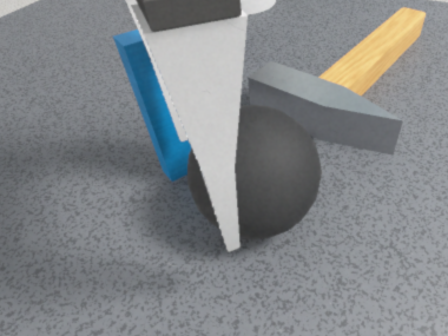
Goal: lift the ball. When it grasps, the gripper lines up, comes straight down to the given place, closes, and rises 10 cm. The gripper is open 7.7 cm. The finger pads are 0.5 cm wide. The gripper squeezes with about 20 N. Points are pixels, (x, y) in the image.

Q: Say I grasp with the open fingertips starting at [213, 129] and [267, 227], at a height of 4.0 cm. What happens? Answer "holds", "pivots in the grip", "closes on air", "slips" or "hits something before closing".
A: holds
